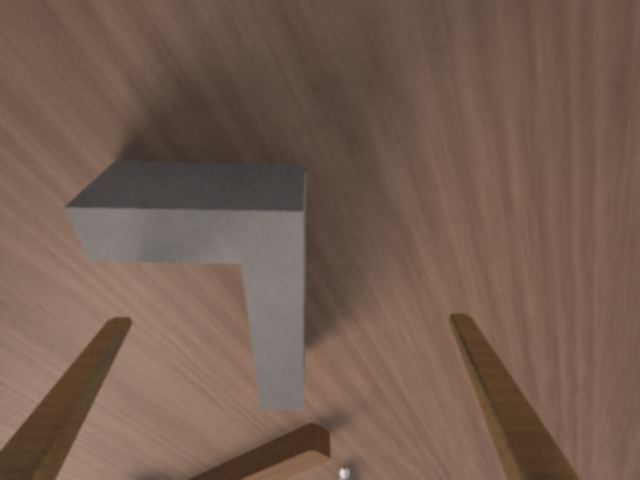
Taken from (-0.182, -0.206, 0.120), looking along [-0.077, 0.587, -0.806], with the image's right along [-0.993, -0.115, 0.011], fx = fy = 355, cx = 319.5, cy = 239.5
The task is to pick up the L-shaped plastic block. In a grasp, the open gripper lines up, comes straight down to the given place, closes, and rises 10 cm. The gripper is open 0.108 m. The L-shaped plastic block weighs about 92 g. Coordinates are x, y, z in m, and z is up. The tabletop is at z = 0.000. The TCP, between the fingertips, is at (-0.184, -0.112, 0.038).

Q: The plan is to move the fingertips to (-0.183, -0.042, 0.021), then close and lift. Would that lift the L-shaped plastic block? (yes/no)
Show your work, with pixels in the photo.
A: Open fingertips: (173, 388) and (390, 385)
Their height above the table: 0.021 m
Way in: clear.
The fingers overlap it by 0.011 m from their tips.
Width at the pads: 0.019 m
Once gripped, the pads press on it head-on.
Weight: about 92 g
Center of mass: (252, 278), 0.069 m horizontally from the middle of where it's gripped
The pads can hold that.
Answer: yes

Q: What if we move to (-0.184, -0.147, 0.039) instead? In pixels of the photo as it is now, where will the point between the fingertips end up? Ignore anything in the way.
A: (299, 237)

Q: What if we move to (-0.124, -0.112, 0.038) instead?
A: (109, 306)

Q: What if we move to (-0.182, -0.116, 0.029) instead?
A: (288, 289)

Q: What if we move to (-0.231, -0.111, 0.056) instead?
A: (439, 373)

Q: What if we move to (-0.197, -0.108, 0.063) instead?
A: (329, 394)

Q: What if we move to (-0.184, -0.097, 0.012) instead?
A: (291, 295)

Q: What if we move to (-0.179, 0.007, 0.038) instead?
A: (268, 467)
